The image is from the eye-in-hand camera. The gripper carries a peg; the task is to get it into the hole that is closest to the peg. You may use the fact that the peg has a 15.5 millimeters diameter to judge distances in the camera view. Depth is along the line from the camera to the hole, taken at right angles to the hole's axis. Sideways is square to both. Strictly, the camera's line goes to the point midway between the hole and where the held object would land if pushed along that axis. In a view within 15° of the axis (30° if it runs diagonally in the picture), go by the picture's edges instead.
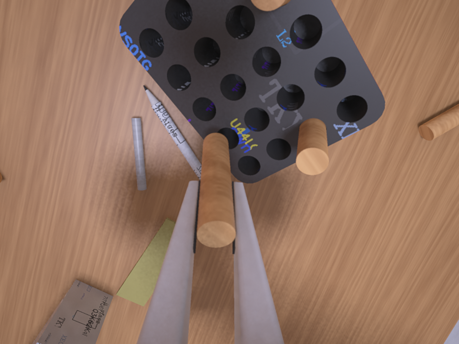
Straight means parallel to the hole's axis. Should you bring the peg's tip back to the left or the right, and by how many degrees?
The right, 16°
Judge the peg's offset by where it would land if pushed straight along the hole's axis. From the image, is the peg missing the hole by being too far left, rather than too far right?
Yes
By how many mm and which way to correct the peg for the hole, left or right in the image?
5 mm right
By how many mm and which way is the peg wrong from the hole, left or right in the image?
5 mm left
